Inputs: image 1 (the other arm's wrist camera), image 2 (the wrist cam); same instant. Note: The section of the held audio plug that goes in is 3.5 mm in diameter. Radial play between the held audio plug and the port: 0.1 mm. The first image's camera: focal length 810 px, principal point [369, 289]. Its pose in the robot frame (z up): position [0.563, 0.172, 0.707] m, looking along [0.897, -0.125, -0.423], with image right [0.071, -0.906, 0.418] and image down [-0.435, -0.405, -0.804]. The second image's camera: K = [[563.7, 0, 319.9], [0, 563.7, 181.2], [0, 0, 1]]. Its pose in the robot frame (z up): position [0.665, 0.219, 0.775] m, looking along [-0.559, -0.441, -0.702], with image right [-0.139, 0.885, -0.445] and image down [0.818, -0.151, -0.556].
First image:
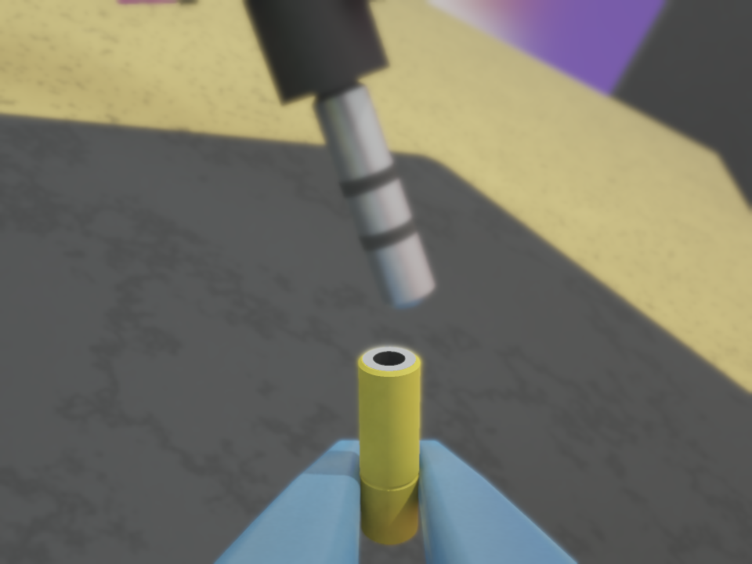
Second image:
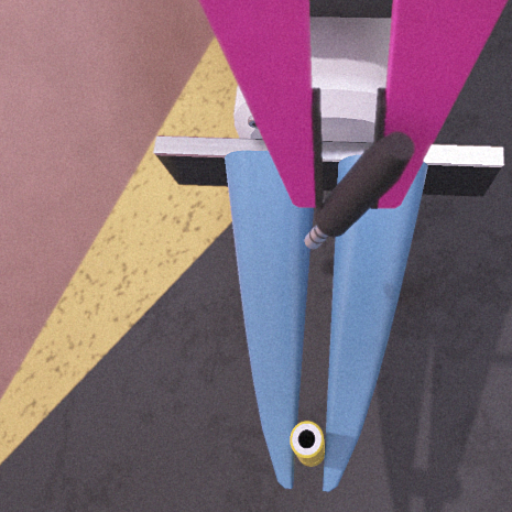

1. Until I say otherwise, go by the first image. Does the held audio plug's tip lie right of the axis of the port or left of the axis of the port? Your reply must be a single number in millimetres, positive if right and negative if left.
1.8

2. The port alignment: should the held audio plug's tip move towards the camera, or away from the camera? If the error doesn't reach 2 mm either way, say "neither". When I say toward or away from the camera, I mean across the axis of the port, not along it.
Away

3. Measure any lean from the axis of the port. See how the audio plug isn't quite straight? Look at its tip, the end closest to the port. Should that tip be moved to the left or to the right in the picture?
Left

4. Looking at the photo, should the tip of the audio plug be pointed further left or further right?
It should be pointed further left.

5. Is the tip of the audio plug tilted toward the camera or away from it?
toward
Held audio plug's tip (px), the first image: [411, 300]
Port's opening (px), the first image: [389, 358]
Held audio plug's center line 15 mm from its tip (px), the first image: [329, 69]
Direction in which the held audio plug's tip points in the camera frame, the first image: [0.33, 0.90, 0.27]
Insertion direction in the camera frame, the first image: [0.01, 0.93, 0.38]
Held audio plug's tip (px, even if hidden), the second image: [311, 241]
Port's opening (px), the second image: [306, 439]
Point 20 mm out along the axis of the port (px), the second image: [301, 425]
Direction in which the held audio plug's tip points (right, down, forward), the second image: [-0.29, 0.39, 0.87]
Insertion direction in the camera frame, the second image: [0.03, 0.51, 0.86]
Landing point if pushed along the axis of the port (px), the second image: [315, 280]

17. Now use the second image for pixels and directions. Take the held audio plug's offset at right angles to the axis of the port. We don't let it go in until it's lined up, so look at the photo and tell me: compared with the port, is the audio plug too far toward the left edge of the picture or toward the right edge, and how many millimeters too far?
Toward the right edge, 1.7 mm

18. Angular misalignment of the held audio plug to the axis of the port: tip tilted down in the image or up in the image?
Up

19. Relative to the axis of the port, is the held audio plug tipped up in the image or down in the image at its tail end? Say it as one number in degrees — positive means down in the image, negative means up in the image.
6
